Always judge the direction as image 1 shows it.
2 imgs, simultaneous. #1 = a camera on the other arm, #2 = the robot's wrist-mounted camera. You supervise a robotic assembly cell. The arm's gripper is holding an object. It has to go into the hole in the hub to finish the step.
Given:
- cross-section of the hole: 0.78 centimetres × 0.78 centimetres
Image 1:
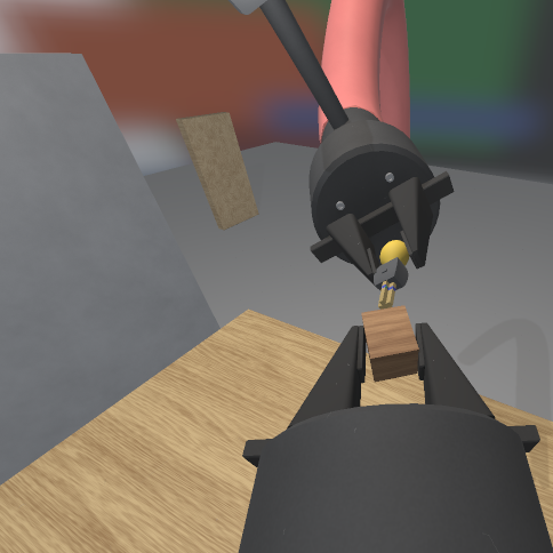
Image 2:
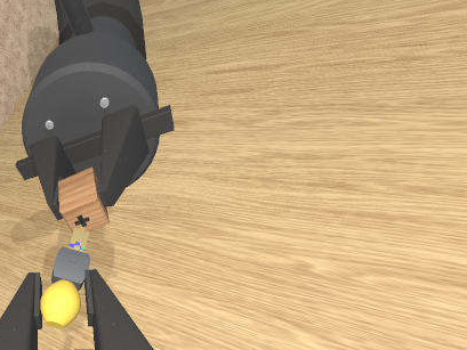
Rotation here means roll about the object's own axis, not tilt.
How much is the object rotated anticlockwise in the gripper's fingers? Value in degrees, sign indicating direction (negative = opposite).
9.5
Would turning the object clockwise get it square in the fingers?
Yes
